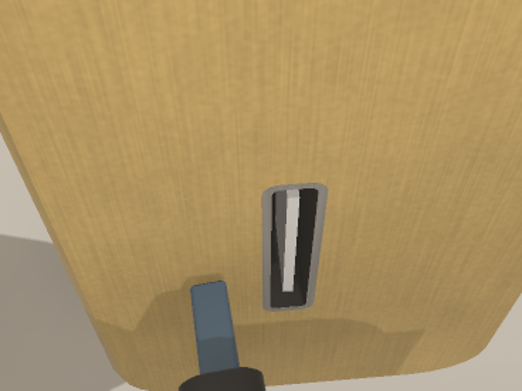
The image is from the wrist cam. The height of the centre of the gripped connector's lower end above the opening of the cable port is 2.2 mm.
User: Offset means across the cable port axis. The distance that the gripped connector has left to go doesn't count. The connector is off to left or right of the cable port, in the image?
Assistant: Left
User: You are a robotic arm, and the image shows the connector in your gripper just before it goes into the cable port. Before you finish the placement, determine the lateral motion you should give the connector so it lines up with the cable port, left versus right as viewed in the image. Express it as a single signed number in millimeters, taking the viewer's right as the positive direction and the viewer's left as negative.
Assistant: +9.4 mm
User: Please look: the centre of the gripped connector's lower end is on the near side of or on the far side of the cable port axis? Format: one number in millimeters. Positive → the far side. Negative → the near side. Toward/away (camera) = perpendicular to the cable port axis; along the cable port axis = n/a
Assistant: 17.2
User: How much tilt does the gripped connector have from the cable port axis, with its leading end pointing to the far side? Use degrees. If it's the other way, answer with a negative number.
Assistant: 4
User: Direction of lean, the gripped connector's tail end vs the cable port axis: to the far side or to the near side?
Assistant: near side
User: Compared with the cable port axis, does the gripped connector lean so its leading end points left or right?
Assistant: left
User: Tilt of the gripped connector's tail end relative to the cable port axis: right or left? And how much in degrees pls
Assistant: right, 5 degrees
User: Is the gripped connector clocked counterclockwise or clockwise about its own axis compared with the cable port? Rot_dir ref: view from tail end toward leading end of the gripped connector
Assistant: counterclockwise
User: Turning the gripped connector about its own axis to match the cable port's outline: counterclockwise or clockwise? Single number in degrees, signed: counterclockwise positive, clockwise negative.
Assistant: -2
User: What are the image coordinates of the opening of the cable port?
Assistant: x=291, y=256
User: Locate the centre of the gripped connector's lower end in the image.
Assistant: x=218, y=336
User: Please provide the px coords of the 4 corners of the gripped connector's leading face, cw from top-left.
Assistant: x=189, y=285, x=225, y=278, x=242, y=377, x=213, y=383
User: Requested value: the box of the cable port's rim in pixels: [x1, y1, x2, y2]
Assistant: [269, 187, 318, 308]
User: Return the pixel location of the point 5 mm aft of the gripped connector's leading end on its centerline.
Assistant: x=223, y=376
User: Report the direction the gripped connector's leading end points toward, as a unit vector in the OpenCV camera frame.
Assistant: [-0.16, -0.71, 0.68]
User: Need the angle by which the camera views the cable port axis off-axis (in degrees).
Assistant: 66 degrees
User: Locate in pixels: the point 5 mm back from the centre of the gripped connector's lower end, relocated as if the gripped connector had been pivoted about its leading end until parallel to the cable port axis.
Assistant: x=220, y=377
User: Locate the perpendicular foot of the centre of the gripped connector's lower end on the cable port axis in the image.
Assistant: x=293, y=275
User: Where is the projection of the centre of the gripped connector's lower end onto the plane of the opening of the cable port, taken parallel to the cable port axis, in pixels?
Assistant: x=217, y=319
